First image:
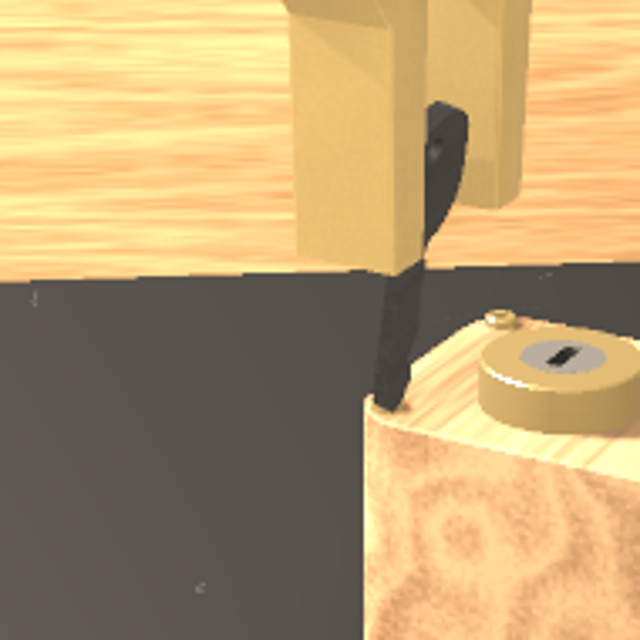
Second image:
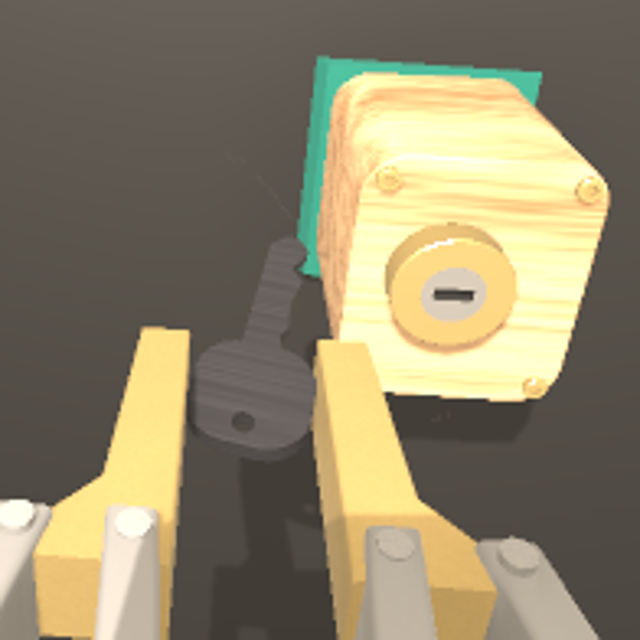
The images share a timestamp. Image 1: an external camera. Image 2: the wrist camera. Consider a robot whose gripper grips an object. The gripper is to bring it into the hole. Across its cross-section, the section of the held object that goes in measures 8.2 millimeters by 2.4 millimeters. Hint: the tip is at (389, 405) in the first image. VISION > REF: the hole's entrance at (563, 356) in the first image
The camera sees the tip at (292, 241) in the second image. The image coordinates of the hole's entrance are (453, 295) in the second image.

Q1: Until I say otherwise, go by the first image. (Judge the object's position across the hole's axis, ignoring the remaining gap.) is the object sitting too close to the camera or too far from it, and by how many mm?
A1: too close to the camera, 27.5 mm

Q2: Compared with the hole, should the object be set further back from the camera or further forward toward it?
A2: Further back

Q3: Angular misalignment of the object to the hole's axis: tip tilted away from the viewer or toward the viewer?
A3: Away

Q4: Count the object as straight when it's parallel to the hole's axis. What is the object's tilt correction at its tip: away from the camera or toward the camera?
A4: The tip needs 17° toward the camera.

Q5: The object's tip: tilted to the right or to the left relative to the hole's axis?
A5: Left

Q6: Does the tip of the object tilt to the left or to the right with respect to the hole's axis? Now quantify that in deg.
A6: 6° left

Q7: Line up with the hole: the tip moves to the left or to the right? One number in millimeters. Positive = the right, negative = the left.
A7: +27.2

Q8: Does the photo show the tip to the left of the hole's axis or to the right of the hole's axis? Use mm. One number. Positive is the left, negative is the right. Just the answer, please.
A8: +27.2
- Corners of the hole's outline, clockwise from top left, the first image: (543, 363), (565, 346), (582, 349), (560, 367)
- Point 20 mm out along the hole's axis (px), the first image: (567, 242)
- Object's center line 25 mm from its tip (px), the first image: (407, 276)
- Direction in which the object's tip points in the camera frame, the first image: [-0.19, 0.77, 0.61]
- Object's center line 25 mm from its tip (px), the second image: (269, 327)
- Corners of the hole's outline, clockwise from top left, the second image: (434, 288), (474, 290), (472, 301), (432, 299)
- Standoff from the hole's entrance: 2.7 mm
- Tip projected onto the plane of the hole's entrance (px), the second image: (291, 235)
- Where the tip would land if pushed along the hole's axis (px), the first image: (389, 421)

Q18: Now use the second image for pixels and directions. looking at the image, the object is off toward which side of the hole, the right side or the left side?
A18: the left side

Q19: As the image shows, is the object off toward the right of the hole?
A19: No

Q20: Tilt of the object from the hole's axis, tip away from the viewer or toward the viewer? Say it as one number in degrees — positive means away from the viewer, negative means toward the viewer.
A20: -8
